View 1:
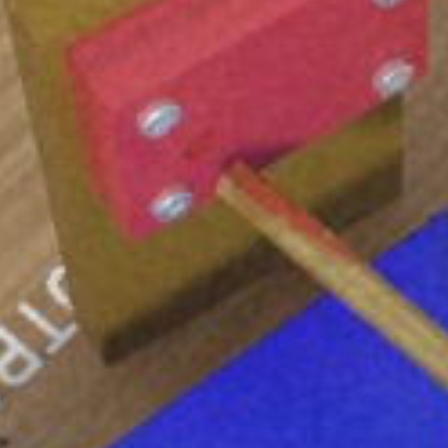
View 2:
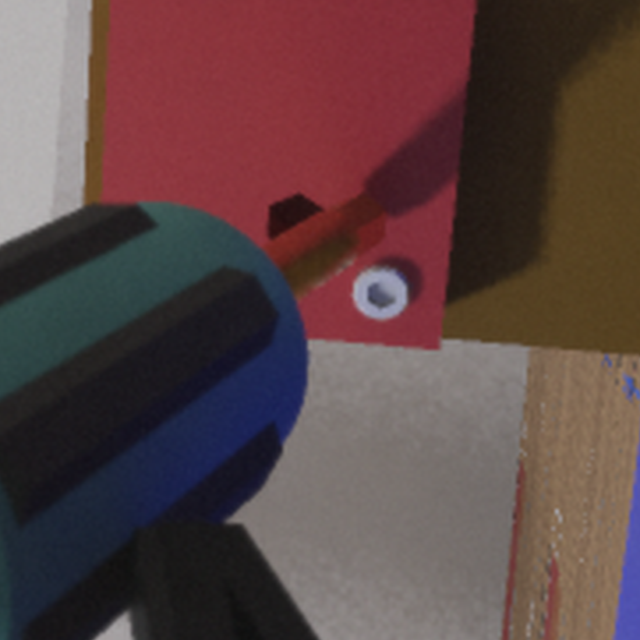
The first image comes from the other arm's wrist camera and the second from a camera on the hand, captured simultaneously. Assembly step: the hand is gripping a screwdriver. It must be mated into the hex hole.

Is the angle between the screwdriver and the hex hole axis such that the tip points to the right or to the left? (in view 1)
Left
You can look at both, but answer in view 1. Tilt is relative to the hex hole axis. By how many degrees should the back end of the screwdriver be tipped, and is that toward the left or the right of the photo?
11°, toward the left.
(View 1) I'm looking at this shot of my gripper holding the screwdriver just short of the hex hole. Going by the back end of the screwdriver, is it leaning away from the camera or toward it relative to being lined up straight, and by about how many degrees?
Toward the camera, 12°
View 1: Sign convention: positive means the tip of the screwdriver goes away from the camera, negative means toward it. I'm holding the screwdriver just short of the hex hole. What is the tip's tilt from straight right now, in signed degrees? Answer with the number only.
12
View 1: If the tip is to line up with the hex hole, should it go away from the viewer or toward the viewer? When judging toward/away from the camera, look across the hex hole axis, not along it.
Toward
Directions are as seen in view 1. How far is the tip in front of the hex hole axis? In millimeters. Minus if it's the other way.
-5.9
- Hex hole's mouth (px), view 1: (203, 143)
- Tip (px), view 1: (232, 177)
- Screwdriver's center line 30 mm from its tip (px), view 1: (395, 319)
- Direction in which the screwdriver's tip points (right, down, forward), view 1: [-0.62, -0.57, 0.53]
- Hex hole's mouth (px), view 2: (296, 223)
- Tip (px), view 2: (361, 220)
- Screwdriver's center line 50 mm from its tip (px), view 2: (167, 346)
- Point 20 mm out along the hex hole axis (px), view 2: (282, 306)
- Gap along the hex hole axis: 2.8 mm
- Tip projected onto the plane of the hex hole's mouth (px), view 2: (362, 210)
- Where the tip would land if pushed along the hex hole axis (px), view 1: (219, 160)
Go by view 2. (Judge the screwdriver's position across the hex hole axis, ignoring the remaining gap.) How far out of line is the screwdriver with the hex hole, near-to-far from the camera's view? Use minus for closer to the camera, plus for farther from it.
-2.0 mm
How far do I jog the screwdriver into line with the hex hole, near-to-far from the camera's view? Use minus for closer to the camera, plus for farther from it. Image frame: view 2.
+2.0 mm
